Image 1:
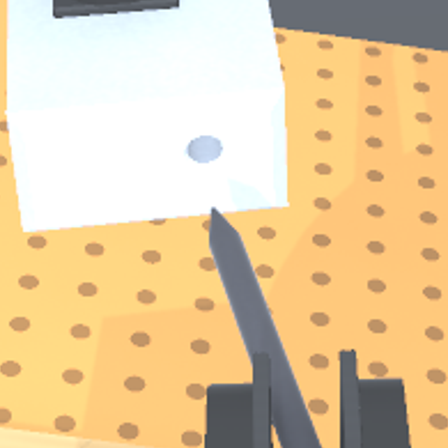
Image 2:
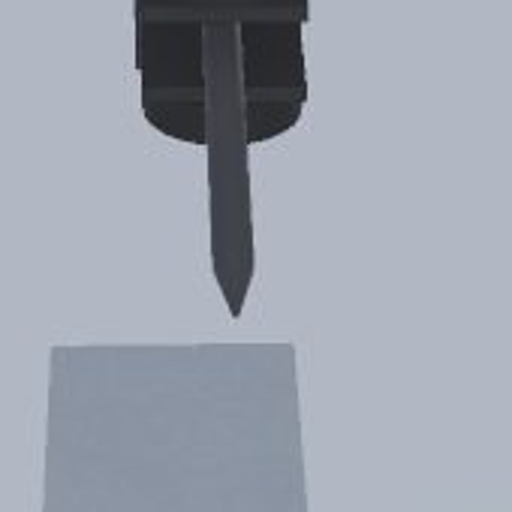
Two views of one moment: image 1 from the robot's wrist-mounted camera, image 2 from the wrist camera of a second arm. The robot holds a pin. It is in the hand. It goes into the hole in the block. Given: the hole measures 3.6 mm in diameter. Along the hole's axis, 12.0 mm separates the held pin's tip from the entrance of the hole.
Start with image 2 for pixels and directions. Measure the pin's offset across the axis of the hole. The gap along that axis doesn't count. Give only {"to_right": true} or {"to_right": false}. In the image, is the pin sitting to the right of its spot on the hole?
{"to_right": true}
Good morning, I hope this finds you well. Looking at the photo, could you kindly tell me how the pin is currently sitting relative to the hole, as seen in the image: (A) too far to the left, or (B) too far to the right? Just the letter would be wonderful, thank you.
B
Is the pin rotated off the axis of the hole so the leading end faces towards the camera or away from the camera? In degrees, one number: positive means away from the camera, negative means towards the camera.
9.2
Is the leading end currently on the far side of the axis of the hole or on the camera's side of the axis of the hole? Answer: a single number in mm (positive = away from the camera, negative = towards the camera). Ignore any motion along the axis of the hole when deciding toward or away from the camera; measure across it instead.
0.1
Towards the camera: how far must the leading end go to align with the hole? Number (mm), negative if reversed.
0.1
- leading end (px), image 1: (212, 208)
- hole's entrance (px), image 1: (205, 151)
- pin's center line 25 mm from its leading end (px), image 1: (282, 397)
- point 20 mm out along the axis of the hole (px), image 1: (221, 288)
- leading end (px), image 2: (235, 315)
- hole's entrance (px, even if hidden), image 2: (200, 425)
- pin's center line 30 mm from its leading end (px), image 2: (222, 43)
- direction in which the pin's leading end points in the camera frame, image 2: [0.04, 0.68, -0.73]
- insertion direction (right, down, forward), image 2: [0.03, 0.56, -0.83]
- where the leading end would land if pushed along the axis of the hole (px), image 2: (241, 425)
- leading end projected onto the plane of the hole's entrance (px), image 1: (203, 130)
